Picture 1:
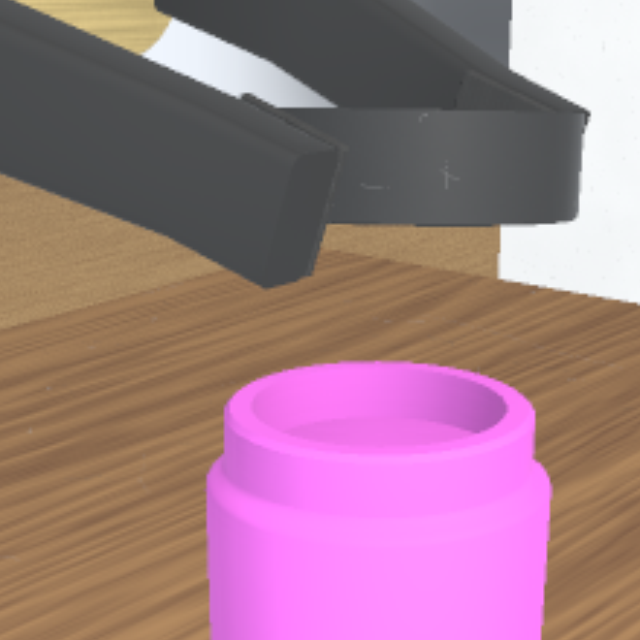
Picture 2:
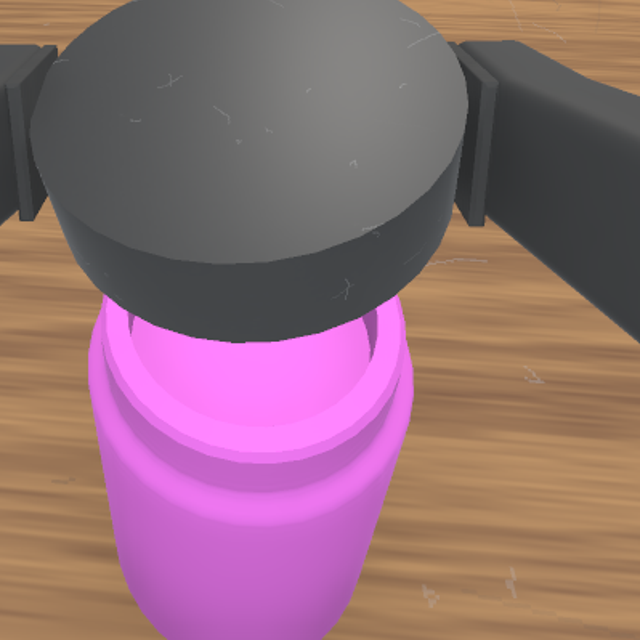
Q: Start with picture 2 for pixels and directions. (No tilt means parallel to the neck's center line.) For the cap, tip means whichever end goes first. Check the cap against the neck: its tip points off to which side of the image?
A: Right

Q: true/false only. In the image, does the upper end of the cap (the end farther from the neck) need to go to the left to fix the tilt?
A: false

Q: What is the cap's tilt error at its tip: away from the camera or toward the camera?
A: The tip is off by 4.3° away from the camera.

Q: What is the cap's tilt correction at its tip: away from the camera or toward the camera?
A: The tip needs 4.3° toward the camera.

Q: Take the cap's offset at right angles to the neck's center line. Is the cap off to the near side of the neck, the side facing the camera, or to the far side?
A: far

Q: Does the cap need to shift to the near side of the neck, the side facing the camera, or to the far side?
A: near

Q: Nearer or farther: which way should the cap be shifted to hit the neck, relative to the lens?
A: Nearer

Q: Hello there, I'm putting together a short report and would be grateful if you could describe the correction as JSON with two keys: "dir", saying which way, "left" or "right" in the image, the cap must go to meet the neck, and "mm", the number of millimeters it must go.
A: {"dir": "right", "mm": 1.4}

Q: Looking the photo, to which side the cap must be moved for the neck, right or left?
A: Right
